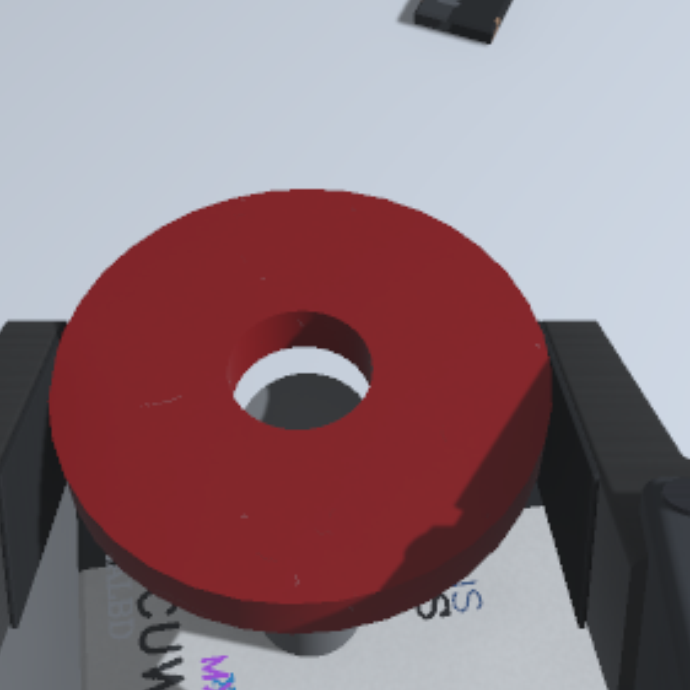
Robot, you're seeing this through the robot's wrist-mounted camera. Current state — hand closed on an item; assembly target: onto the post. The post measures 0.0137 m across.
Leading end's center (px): [302, 403]
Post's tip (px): [306, 429]
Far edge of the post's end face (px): [305, 373]
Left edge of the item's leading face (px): [62, 412]
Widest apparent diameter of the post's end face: 134 px
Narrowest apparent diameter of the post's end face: 117 px
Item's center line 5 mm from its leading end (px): [300, 374]
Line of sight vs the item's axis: 34°
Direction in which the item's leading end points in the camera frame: [0.03, 0.68, 0.73]
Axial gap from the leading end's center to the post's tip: 3.4 mm
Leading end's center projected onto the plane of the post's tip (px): [302, 421]
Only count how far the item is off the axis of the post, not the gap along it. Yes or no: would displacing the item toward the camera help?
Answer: Yes
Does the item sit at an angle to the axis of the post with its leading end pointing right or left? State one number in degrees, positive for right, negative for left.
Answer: 1
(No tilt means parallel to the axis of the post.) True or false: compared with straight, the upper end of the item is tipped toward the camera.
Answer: False
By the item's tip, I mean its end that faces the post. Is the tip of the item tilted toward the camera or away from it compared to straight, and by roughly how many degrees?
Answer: Toward the camera, 3°
